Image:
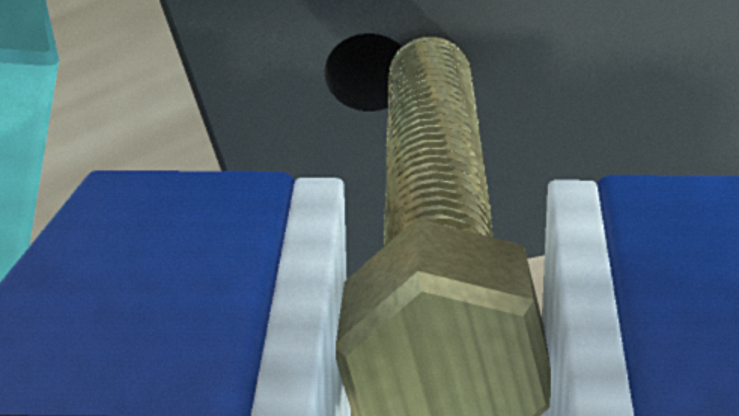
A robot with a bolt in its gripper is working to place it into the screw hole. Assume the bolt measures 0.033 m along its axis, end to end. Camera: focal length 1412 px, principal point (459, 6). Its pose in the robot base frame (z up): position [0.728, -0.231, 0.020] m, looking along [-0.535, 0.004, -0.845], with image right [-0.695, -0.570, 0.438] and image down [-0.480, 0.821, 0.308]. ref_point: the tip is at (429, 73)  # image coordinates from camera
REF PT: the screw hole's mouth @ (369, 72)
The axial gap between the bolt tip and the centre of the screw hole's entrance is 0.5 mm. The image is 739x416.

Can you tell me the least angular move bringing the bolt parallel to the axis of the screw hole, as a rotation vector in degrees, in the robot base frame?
[-6, -4, 3]
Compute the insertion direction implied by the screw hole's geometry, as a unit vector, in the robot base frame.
[-0.25, -0.34, -0.91]
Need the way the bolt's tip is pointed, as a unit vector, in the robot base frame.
[-0.33, -0.23, -0.92]
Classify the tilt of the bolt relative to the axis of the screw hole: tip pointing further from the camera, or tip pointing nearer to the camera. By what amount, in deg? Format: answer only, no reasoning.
Further, 8.0 degrees
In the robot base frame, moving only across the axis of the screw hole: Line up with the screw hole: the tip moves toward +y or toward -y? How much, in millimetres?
+y, 2.2 mm
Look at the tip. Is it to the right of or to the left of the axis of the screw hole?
Right
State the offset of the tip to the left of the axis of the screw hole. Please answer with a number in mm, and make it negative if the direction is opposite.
-3.6
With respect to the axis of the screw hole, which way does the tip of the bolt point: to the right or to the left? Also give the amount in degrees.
Left, 0.1 degrees
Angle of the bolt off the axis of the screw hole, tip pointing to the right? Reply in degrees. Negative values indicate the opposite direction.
-0.1
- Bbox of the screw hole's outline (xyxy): [324, 33, 413, 111]
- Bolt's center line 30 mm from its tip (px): (444, 344)
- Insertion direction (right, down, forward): [-0.03, -0.44, 0.90]
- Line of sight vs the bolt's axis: 20.8 degrees
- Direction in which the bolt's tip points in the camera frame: [-0.04, -0.31, 0.95]
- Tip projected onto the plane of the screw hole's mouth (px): (429, 70)
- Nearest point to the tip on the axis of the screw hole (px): (369, 76)
